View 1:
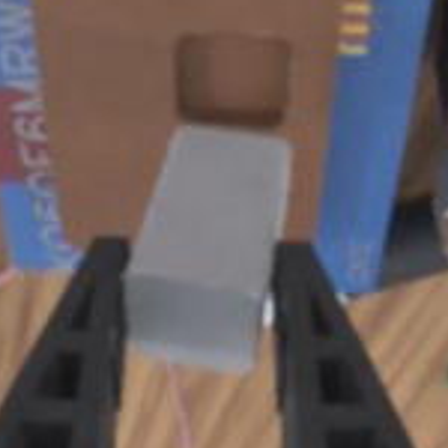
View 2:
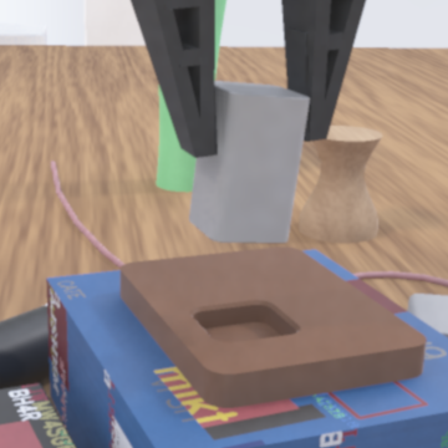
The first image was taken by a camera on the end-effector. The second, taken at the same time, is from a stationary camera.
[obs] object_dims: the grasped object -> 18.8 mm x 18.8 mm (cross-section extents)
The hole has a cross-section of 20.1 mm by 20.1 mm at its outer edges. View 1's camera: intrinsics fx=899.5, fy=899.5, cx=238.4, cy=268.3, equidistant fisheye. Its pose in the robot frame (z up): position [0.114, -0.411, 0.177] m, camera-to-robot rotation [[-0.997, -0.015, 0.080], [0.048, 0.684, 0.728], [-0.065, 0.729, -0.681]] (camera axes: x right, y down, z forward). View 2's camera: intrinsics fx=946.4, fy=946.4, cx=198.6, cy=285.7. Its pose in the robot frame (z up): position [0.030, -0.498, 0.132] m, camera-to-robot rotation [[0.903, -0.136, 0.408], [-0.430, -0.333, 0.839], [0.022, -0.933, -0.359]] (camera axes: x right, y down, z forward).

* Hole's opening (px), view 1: [234, 84]
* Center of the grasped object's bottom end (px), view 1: [231, 175]
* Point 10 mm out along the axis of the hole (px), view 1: [230, 117]
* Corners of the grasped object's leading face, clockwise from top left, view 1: [174, 122], [293, 139], [283, 225], [175, 208]
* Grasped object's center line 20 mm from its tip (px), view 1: [207, 263]
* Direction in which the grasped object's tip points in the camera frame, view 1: [0.17, -0.72, 0.67]
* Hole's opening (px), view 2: [244, 320]
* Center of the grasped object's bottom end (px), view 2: [237, 231]
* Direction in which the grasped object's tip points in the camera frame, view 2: [-0.12, 0.94, 0.32]
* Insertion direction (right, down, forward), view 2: [-0.02, 0.93, 0.36]
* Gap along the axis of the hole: 20.9 mm
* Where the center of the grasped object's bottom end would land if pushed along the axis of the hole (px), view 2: [234, 315]
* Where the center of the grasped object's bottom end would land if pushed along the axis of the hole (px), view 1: [239, 100]

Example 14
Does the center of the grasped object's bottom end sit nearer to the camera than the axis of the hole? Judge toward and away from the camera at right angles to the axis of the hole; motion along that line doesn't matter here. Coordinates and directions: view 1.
No

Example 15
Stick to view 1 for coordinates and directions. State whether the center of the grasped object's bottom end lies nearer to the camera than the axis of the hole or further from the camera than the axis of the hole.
Further

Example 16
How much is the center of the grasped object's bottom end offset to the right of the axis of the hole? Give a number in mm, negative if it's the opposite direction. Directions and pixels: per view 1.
1.3

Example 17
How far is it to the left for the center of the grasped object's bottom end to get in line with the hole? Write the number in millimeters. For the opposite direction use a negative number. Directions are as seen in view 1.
1.3

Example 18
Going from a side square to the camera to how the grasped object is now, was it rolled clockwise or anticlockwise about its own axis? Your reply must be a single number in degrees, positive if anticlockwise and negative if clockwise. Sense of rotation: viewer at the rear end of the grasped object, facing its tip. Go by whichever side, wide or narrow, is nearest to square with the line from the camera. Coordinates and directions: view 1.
9

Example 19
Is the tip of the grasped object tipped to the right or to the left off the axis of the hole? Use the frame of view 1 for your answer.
Right

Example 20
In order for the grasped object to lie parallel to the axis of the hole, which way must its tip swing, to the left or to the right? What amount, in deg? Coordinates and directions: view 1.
6 deg left
